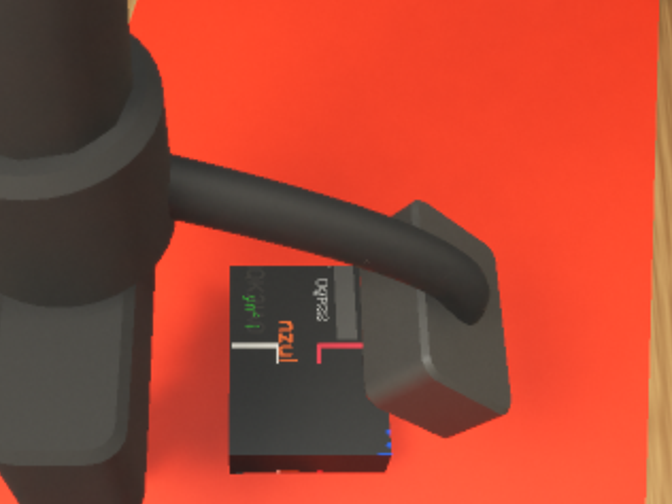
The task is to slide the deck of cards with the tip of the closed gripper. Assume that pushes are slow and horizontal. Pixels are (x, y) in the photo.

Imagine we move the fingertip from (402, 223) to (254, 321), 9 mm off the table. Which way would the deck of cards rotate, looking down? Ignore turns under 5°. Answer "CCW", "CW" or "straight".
CCW
